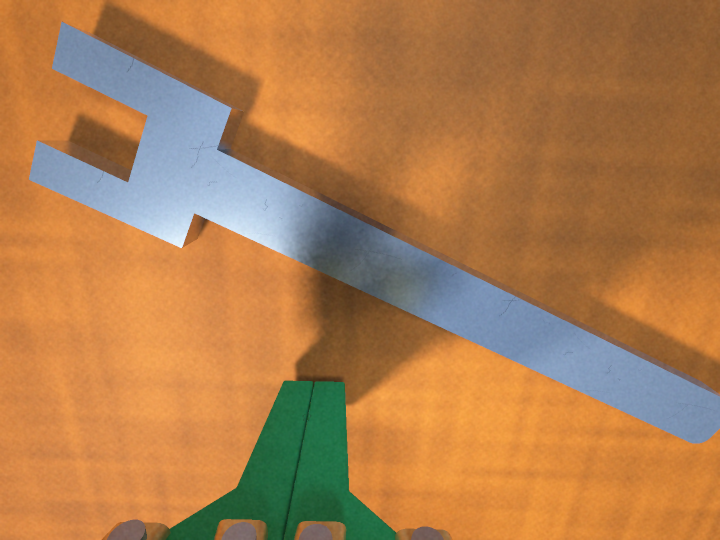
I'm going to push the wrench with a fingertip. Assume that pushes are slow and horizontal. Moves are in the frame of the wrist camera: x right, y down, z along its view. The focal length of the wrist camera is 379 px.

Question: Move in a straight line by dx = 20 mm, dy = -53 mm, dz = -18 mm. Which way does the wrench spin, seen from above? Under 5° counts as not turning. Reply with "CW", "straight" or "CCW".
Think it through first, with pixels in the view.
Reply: The push goes from (314, 402) to (408, 164).
In the view, it goes mostly up.
The center of mass is at (396, 267).
The push's line passes left of the center of mass.
Pushing up, left of the center of mass, turns it clockwise.
Answer: CW
